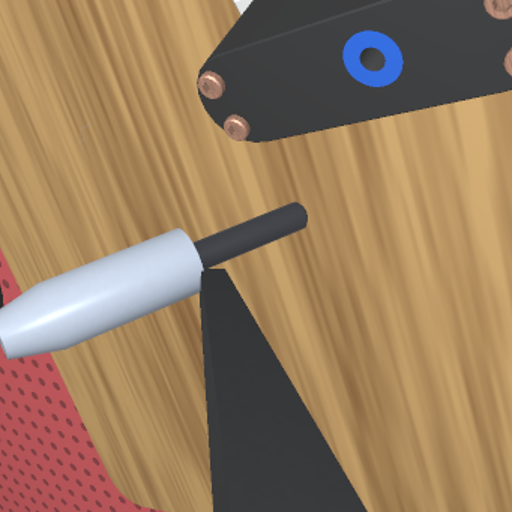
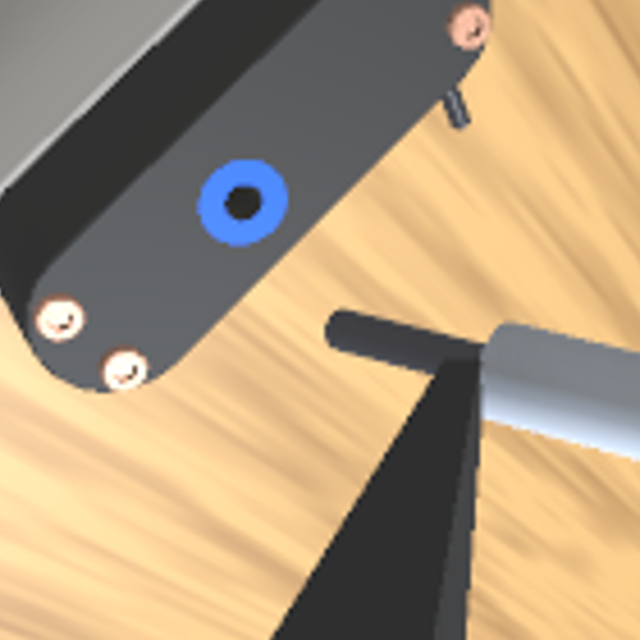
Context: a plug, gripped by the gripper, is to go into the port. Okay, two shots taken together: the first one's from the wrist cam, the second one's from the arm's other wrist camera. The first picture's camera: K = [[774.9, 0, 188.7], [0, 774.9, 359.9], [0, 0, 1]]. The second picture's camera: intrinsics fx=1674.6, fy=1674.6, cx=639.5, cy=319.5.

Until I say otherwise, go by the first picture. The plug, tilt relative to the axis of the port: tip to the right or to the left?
Right
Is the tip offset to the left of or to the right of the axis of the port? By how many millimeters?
Right, 2.9 mm
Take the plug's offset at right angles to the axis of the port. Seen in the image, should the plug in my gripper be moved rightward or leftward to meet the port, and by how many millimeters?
Leftward, 2.9 mm
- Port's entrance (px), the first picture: [372, 59]
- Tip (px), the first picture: [302, 213]
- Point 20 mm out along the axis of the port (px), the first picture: [324, 138]
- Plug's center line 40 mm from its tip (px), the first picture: [35, 323]
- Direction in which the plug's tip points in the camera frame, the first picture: [0.88, -0.39, 0.26]
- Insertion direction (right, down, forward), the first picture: [0.46, -0.76, 0.45]
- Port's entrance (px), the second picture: [243, 202]
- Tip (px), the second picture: [333, 327]
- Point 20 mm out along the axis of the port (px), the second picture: [307, 268]
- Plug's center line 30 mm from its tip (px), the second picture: [620, 401]
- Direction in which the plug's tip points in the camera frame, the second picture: [-0.90, -0.21, 0.38]
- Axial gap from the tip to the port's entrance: 34.5 mm
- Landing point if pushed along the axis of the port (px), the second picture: [218, 203]
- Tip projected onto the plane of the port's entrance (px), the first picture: [388, 67]
